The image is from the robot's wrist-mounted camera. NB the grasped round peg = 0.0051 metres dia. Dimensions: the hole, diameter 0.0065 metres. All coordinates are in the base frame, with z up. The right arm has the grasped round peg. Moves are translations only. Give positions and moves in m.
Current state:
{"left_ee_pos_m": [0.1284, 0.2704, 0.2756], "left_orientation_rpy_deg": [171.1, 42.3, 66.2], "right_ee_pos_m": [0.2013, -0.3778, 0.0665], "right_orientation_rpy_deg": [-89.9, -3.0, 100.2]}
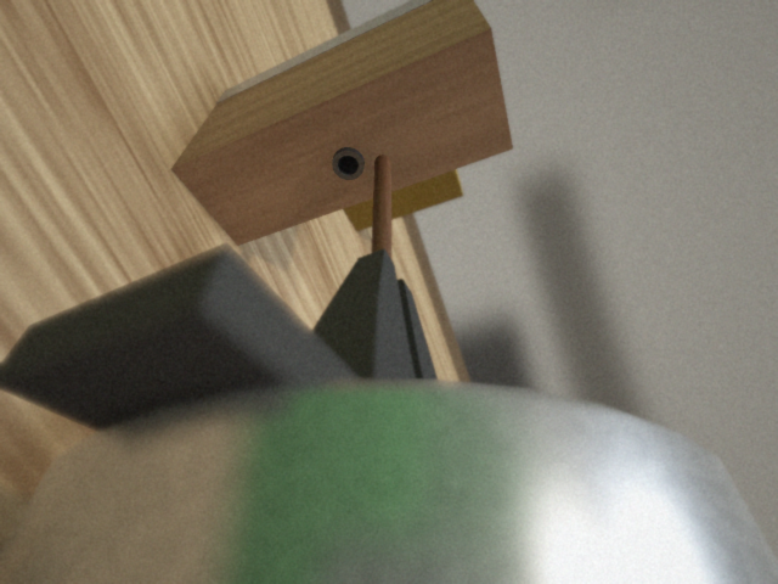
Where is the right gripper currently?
[0.2013, -0.3778, 0.0665]
